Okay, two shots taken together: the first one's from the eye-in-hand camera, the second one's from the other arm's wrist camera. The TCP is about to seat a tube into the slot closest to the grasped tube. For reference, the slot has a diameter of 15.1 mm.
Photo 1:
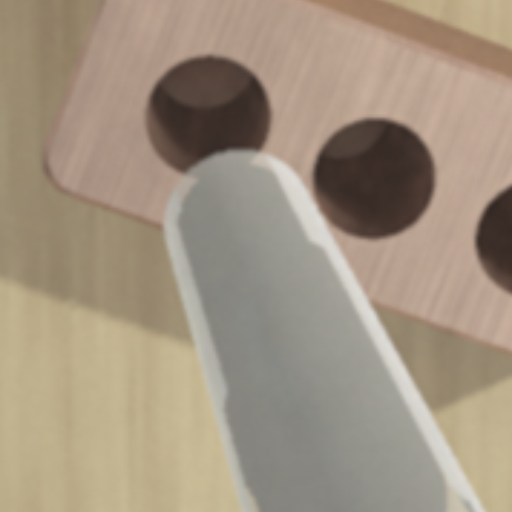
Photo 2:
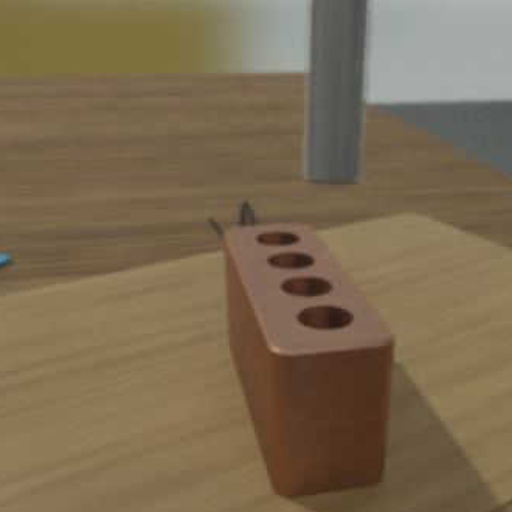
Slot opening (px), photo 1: [208, 117]
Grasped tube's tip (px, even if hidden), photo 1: [236, 217]
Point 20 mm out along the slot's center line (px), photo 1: [211, 156]
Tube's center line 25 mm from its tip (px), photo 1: [281, 325]
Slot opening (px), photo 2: [325, 317]
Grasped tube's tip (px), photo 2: [332, 182]
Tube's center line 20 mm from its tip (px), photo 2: [336, 91]
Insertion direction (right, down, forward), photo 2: [-0.02, 0.85, 0.52]
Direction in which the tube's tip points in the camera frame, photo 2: [-0.03, 0.92, 0.39]
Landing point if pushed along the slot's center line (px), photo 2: [328, 311]
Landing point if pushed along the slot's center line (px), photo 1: [227, 140]
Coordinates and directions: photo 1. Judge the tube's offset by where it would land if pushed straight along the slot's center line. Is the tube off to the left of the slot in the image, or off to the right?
It's off to the right.
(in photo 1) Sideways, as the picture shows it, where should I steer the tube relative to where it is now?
Further left
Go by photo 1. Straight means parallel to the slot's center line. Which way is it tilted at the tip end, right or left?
left
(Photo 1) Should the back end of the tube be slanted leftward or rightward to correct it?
It should be slanted leftward.
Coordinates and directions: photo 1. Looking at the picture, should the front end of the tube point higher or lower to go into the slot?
lower
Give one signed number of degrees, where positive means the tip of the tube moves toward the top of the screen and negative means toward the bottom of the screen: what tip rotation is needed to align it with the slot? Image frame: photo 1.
-6
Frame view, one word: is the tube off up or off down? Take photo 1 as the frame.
down
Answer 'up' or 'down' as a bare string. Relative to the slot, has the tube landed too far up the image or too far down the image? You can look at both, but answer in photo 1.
down
